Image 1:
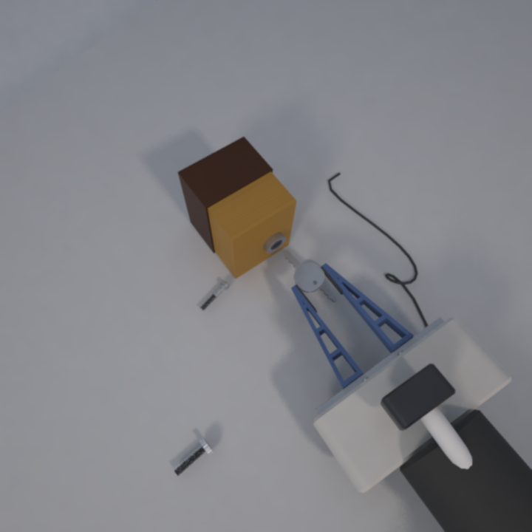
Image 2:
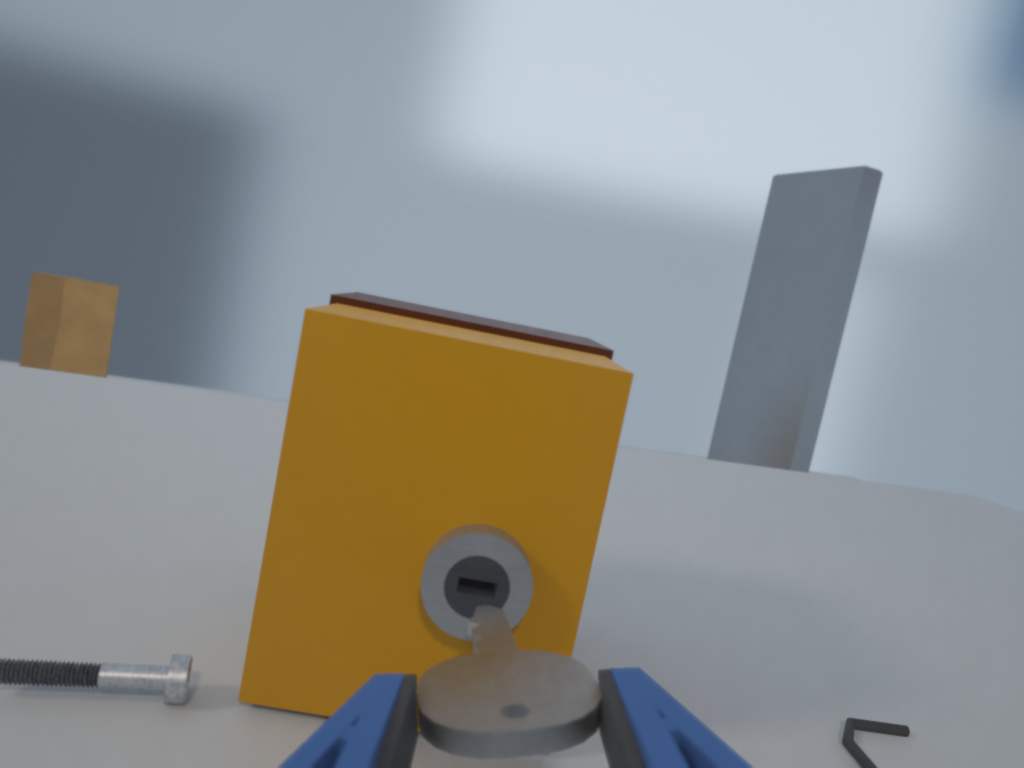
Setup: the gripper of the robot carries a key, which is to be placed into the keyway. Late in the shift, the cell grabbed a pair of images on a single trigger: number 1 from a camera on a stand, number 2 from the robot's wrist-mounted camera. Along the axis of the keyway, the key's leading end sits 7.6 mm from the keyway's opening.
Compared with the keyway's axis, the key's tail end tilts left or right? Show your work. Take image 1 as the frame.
Tip at [282, 250]
30 mm back along its center line: [304, 272]
If it were straight, that would be at [302, 275]
The difference has a component of 3.3 px right
At about 1.11 px/mm, that's 3.3 / 1.11 = 3.0 mm
Its tail end leans asin(3.0 / 30) = 6° that way, so its tip points left
So: Right
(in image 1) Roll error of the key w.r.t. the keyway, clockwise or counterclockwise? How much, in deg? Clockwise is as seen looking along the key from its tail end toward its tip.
13 degrees counterclockwise
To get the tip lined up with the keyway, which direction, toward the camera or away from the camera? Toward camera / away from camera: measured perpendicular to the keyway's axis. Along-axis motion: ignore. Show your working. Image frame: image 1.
Image 1: tip at [282, 250], keyway at [276, 244]
Image 2: tip at [483, 612], keyway at [476, 587]
Let g be the gap along the axis, d the offset away from image 1's camera, and s the offset to the right in image 1
s ≈ 0.8 mm
In image 1 it looks 7.9 mm out along the axis: 0.94 g + 0.34 d = 7.9
In image 2 it looks 4.5 mm out along the axis: 0.36 g + 0.92 d - 0.13 s = 4.5
Solving: g = 7.7 mm, d = 2.0 mm
So: Toward
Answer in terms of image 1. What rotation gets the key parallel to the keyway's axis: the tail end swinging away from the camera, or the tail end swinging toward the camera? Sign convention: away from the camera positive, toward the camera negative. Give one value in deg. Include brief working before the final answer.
If it were straight, the key would be seen about 71° from end-on
It's seen about 69° from end-on
Its tail end leans 71 - 69 = 2° toward the camera, so its tip points away from the camera
So: 2
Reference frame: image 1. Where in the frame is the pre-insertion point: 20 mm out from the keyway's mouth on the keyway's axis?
[289, 260]
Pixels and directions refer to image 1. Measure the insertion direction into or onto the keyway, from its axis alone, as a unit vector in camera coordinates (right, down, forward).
[-0.59, -0.75, 0.32]
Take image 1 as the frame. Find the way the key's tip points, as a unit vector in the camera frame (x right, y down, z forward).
[-0.65, -0.67, 0.36]
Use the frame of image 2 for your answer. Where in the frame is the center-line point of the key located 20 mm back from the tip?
[495, 654]
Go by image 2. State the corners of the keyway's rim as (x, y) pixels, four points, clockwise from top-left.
[459, 576], [497, 583], [494, 598], [456, 591]
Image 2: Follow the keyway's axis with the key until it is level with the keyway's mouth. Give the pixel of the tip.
[482, 596]
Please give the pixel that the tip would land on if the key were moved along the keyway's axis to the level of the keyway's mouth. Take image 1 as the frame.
[277, 244]
